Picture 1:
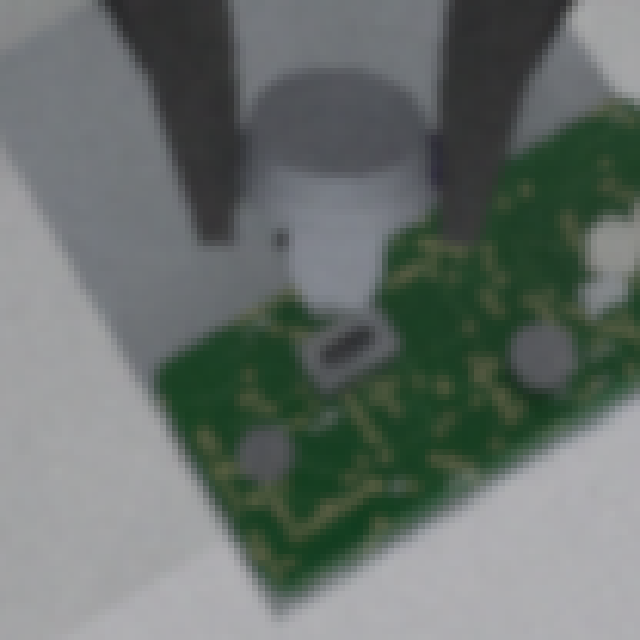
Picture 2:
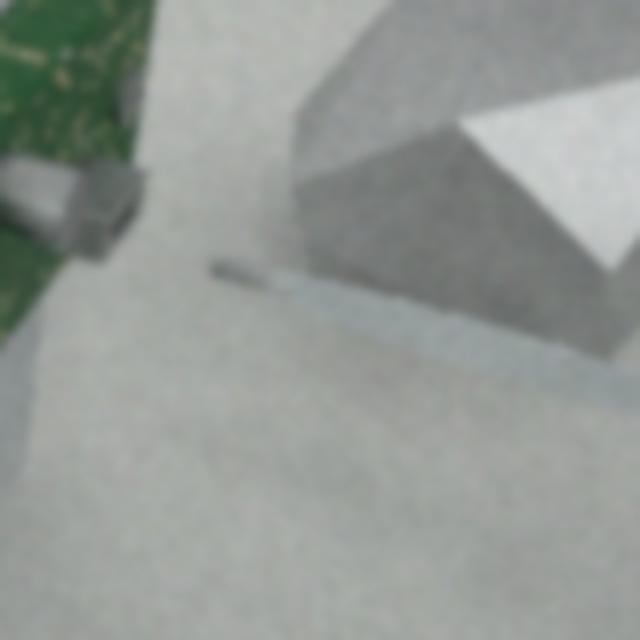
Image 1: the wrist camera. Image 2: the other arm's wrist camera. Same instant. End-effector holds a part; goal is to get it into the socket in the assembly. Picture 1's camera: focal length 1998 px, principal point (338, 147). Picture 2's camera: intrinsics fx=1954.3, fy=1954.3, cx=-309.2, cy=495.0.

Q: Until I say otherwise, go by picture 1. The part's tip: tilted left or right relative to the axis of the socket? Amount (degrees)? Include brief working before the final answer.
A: Tip at (337, 307)
50 mm back along its center line: (337, 166)
If it were straight, that would be at (320, 161)
The difference has a component of 16.4 px right
At about 11.33 px/mm, that's 16.4 / 11.33 = 1.4 mm
Its tail end leans asin(1.4 / 50) = 2° that way, so its tip points left
So: left, 2°
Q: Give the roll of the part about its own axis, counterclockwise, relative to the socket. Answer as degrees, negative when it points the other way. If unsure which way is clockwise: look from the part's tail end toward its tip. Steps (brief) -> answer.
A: Across its tip, its midline runs from (307, 306) to (367, 309)
Matched to the socket, that would run from (311, 323) to (363, 292)
So it's rolled about 34° clockwise
So: -34
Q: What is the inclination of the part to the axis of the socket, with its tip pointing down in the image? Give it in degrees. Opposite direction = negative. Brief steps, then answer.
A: Tip at (337, 307)
50 mm back along its center line: (337, 166)
If it were straight, that would be at (320, 161)
The difference has a component of 5.8 px down in the image
At about 10.71 px/mm, that's 5.8 / 10.71 = 0.5 mm
Its tail end leans asin(0.5 / 50) = 1° that way, so its tip points up in the image
So: -1
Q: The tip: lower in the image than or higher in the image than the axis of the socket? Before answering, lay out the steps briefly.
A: Tip at (337, 307), socket at (348, 346)
Gap along the axis ≈ 10.6 mm
Pushed straight in, it lands at (340, 331)
Its miss has a component of 15.0 px up in the image
Scale that way ≈ 8.35 px/mm
Offset = 15.0 / 8.35 = 1.8 mm
So: higher
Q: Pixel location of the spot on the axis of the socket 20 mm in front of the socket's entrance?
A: (343, 301)
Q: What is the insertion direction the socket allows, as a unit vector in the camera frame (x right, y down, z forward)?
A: [0.03, 0.33, 0.94]
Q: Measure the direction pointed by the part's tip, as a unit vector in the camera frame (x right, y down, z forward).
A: [0.00, 0.32, 0.95]
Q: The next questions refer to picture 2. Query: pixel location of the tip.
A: (218, 265)
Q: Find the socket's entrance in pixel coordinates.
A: (125, 218)
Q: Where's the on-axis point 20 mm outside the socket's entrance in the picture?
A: (311, 276)
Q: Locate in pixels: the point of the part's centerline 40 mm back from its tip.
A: (621, 390)
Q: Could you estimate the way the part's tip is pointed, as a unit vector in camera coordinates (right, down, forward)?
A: [-0.83, -0.35, 0.43]
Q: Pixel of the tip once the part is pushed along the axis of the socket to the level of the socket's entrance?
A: (122, 234)
